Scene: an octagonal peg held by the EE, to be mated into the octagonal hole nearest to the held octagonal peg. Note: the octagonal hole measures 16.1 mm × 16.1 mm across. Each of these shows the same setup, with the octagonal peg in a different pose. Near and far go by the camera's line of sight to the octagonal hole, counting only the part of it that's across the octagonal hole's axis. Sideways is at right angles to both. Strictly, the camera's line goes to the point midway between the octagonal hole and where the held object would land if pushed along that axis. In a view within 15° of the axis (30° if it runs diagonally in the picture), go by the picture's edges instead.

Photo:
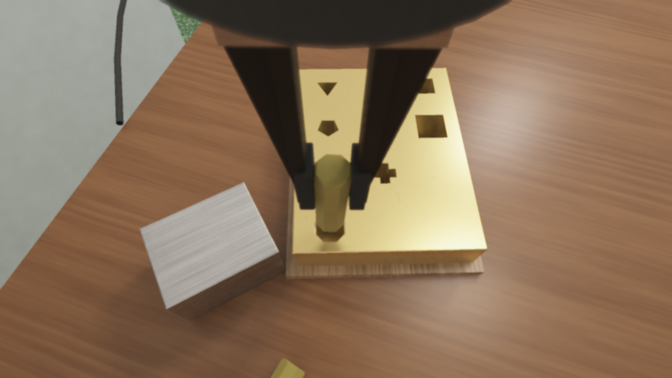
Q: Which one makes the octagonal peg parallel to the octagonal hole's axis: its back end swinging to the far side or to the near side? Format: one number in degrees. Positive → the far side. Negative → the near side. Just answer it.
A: 3

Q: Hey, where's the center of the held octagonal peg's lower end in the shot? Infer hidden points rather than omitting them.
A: [330, 219]

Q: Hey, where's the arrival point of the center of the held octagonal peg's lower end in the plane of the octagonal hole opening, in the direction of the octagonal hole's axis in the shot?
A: [330, 235]

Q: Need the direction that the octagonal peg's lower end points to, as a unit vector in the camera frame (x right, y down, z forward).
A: [-0.04, 0.42, 0.90]

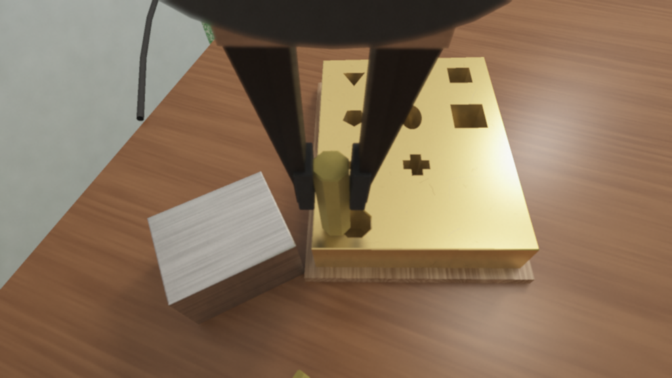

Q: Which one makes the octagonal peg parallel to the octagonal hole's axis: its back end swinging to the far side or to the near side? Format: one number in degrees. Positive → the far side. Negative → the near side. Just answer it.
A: 2

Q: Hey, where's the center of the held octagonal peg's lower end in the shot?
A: [336, 223]

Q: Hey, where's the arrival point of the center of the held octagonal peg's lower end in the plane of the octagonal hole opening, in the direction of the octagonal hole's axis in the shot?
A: [336, 223]

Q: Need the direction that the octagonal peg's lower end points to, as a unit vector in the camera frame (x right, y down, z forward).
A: [0.04, 0.50, 0.87]

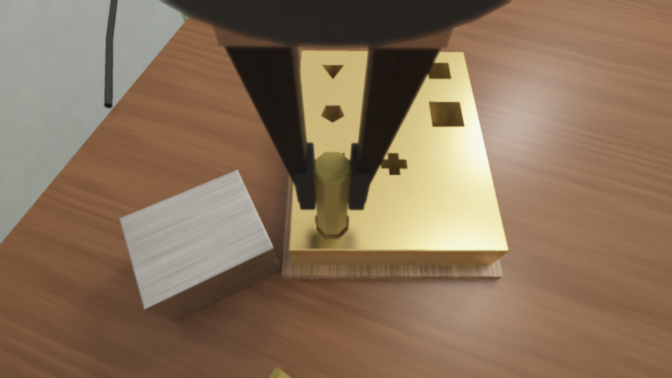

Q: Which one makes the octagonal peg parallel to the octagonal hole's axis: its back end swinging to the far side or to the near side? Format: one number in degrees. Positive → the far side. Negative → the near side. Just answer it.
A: 0

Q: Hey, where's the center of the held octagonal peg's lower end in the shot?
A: [332, 221]

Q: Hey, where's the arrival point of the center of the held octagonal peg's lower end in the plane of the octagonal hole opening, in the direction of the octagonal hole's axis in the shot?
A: [331, 222]

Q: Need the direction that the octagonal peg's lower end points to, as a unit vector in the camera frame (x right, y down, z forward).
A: [-0.01, 0.47, 0.88]

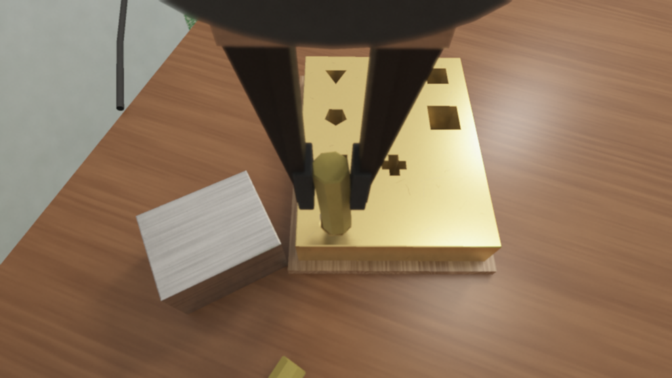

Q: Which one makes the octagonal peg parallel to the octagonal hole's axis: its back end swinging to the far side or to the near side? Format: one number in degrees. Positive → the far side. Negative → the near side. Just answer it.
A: 0

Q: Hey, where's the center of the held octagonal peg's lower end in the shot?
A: [336, 221]

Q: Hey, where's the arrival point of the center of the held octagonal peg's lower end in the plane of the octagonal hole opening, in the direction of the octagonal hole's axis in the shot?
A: [336, 230]

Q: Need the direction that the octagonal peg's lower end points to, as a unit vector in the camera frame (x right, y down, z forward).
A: [0.05, 0.47, 0.88]

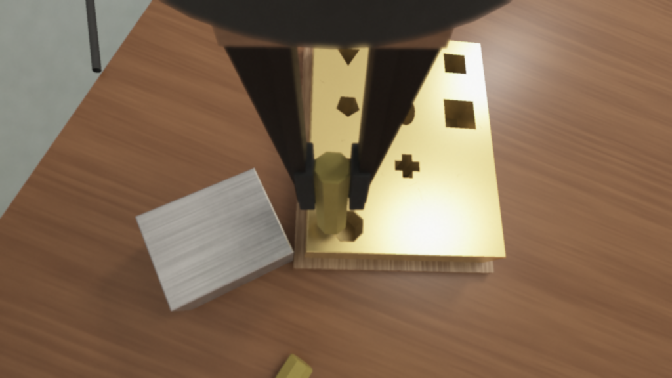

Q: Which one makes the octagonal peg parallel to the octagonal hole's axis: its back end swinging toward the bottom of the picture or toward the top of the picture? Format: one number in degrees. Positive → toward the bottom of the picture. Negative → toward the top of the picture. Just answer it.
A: 11

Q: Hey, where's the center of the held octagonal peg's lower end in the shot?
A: [331, 221]

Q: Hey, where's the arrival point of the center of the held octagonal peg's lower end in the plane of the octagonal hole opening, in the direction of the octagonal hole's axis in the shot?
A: [330, 224]

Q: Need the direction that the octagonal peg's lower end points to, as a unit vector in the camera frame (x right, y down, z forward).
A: [-0.01, 0.47, 0.88]

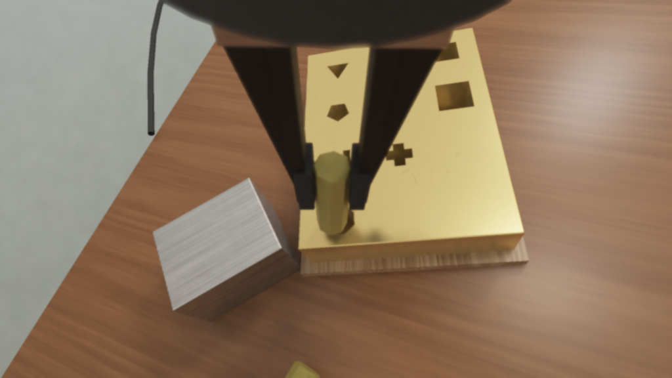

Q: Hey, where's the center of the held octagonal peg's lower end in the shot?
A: [331, 221]

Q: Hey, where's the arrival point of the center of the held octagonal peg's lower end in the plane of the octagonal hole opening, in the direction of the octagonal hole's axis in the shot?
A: [334, 225]

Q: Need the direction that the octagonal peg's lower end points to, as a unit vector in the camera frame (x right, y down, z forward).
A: [-0.01, 0.47, 0.88]

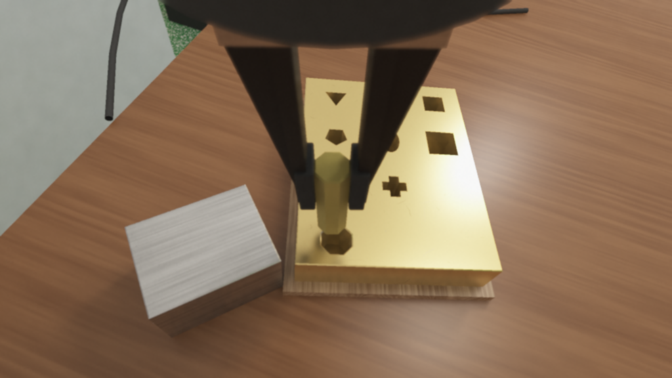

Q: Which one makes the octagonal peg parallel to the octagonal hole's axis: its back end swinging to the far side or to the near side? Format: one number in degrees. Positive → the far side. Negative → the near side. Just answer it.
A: 6

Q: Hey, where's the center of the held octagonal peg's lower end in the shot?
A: [332, 221]

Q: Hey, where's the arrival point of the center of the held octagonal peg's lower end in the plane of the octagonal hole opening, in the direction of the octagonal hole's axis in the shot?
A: [330, 231]

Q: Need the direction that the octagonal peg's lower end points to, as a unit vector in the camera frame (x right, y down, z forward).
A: [-0.01, 0.47, 0.88]
